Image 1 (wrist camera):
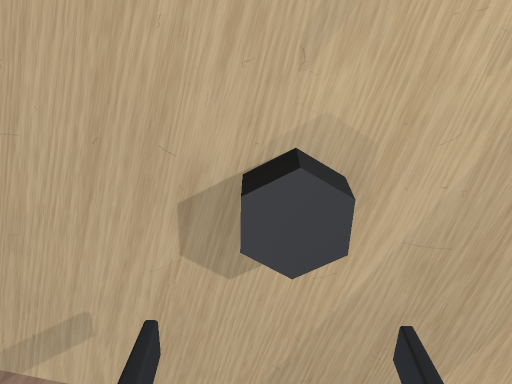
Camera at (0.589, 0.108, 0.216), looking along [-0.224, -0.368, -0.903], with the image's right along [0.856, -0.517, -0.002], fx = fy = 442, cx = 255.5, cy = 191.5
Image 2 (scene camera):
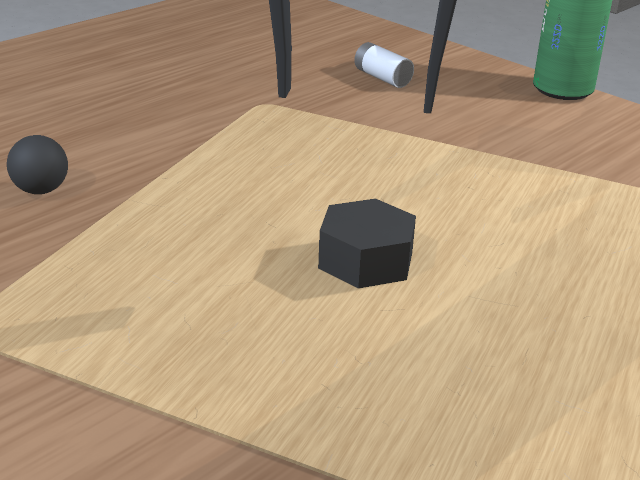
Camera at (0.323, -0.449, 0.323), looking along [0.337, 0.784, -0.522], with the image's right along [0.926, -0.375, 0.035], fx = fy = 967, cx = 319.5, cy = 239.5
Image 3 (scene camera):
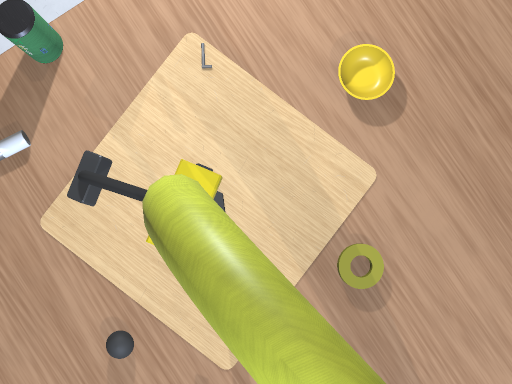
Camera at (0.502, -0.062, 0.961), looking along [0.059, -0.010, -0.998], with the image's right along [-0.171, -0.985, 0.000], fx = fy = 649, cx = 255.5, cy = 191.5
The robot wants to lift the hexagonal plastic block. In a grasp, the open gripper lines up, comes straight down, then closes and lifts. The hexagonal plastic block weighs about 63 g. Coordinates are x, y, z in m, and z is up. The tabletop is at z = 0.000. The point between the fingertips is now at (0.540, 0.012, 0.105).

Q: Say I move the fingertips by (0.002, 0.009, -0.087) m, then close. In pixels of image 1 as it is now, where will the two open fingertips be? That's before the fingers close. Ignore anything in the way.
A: (185, 197) and (342, 201)

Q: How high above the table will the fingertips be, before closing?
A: 0.019 m

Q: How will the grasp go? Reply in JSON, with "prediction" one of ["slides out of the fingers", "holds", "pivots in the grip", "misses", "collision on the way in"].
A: {"prediction": "collision on the way in"}
